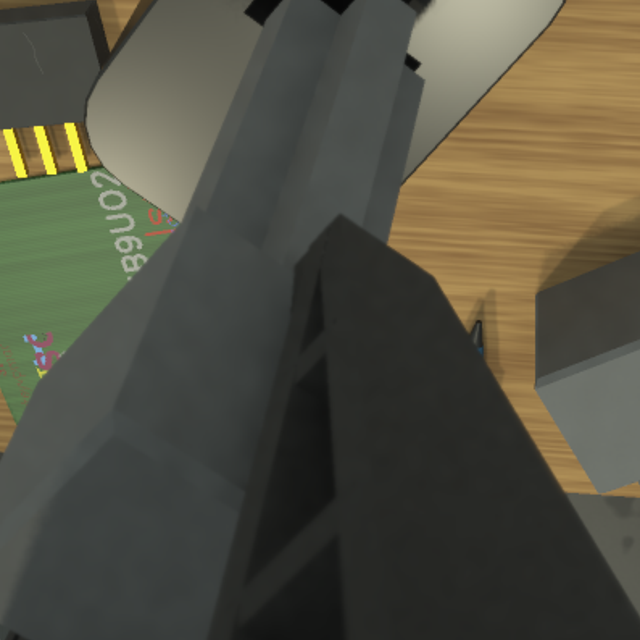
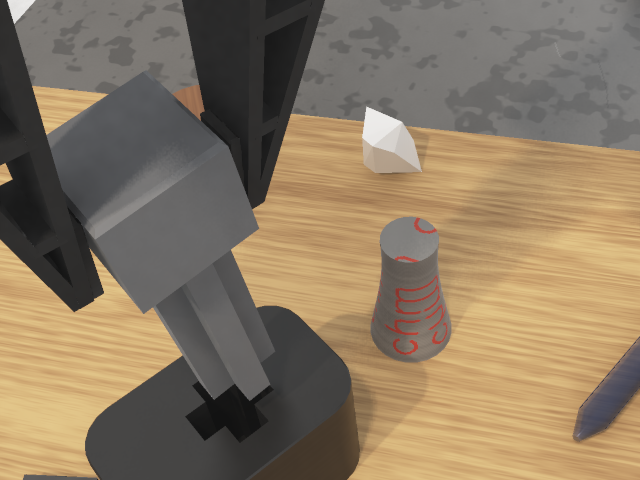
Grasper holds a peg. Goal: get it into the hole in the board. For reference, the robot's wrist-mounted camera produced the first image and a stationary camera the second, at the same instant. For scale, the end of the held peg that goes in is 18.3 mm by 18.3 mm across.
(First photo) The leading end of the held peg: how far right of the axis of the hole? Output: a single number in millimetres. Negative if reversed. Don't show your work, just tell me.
1.8
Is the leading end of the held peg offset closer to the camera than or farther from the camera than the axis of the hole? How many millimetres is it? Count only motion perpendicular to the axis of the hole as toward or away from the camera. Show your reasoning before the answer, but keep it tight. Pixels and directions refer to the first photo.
The first photo: leading end at (346, 50), hole at (333, 38)
The second photo: leading end at (237, 366), hole at (229, 403)
Let g be the gap along the axis, d the offset away from the first photo's camera, and s the offset to the right in the first photo
s ≈ 1.8 mm
In the first photo it looks 0.9 mm out along the axis: 0.42 g + 0.91 d - 0.01 s = 0.9
In the second photo it looks 7.4 mm out along the axis: 0.51 g - 0.57 d - 0.64 s = 7.4
Solving: g = 11.8 mm, d = -4.4 mm
So: Closer, 4.4 mm
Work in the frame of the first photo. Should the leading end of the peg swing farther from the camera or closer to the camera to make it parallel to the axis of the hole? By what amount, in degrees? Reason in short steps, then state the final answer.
If it were straight, the peg would be seen about 25° from end-on
It's seen about 31° from end-on
Its tail end leans 31 - 25 = 6° farther from the camera, so its leading end points closer to the camera
So: Farther, 6°
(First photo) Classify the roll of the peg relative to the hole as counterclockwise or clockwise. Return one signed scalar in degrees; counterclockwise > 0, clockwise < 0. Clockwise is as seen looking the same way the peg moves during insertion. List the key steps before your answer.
Across its leading end, its midline runs from (281, 1) to (408, 97)
Matched to the hole, that would run from (281, 2) to (409, 96)
So it's rolled about 1° clockwise
So: -1
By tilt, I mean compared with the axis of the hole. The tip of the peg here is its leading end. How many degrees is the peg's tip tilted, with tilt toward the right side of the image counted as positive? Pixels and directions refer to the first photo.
2°
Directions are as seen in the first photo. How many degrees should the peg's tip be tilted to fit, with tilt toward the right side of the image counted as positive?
-2°
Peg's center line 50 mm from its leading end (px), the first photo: (255, 331)
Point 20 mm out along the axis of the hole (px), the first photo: (312, 112)
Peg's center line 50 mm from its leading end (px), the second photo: (175, 249)
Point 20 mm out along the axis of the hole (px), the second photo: (214, 360)
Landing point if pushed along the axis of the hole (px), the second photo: (245, 391)
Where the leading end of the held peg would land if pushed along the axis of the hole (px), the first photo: (356, 9)
